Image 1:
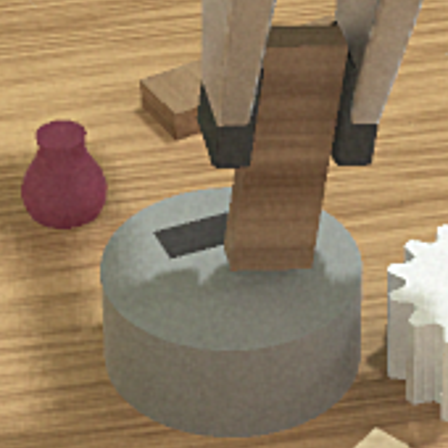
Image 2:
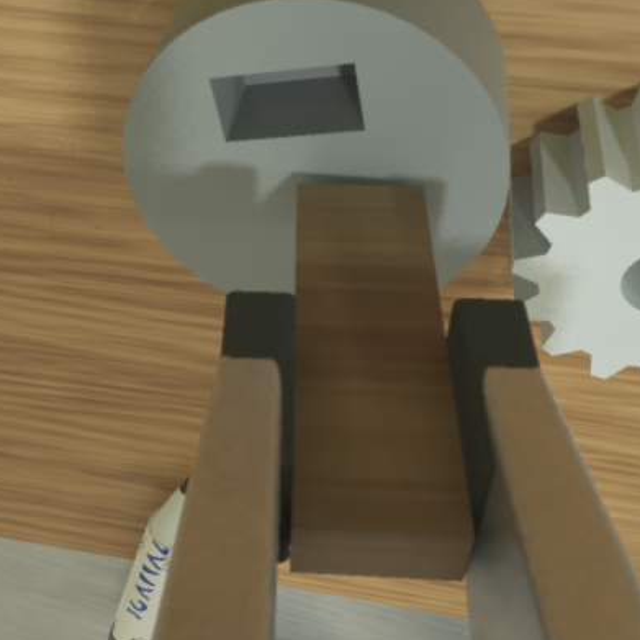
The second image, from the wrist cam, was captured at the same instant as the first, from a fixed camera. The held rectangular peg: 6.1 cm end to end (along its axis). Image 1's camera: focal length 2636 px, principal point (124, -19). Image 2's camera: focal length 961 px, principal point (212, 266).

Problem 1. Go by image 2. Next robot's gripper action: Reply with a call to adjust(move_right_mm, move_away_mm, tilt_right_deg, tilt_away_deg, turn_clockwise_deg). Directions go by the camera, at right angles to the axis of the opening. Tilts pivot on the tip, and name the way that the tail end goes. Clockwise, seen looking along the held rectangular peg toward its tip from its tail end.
adjust(-13.7, -13.9, -8, 0, -12)
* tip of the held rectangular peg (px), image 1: (267, 258)
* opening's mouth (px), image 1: (204, 233)
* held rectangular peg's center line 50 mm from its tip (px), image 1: (295, 76)
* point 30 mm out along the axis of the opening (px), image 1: (201, 129)
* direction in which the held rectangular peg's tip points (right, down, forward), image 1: [-0.09, 0.85, 0.52]
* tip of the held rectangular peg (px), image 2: (358, 206)
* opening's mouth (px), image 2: (287, 104)
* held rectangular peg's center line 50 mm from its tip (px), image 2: (374, 474)
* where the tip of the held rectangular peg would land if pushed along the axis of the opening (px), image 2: (359, 196)
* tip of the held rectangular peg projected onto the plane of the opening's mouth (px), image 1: (267, 267)
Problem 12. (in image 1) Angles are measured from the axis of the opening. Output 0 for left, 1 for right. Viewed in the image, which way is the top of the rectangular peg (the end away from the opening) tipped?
1
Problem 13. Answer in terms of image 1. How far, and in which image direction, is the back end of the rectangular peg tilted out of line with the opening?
7° to the right
